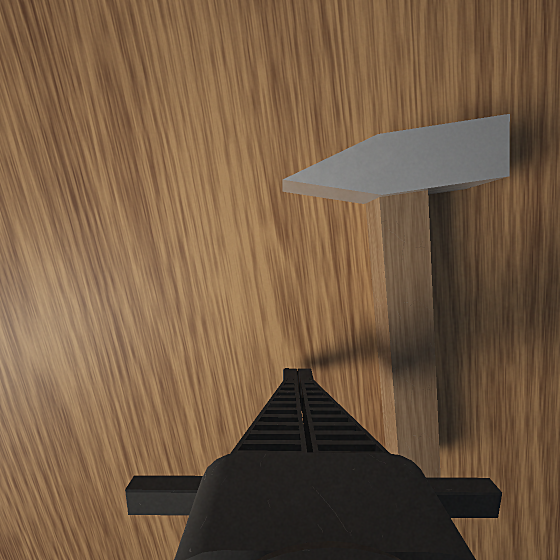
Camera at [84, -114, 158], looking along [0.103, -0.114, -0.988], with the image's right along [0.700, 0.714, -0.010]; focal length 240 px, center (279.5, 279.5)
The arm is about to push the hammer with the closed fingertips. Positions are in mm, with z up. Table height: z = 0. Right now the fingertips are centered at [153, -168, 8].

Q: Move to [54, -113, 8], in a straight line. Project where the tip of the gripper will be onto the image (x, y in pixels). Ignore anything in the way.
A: [249, 207]

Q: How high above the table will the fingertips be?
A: 8 mm

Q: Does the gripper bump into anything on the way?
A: No.
